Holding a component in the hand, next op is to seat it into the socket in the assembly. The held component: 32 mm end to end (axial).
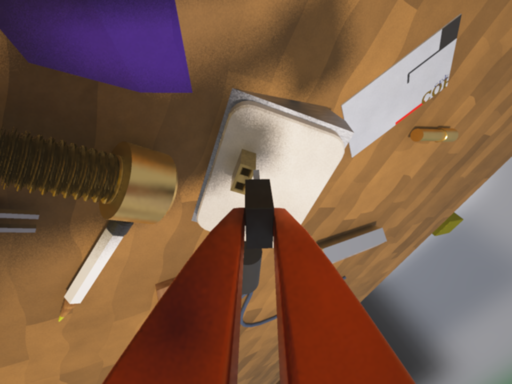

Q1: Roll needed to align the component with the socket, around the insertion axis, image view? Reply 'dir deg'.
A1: cw 20
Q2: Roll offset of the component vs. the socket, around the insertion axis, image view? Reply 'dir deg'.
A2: ccw 20
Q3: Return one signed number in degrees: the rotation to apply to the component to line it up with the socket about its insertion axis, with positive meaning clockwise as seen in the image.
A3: 20
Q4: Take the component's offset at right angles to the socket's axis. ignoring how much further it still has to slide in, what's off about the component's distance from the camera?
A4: it's too close
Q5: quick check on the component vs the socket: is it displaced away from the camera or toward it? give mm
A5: toward the camera, 4 mm
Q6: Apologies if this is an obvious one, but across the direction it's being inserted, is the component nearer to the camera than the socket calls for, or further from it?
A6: nearer
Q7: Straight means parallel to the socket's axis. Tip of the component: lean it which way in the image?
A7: Right
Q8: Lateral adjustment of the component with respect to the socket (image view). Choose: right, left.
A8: Left
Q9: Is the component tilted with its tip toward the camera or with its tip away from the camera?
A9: It's tilted 3° with its tip away from the camera.
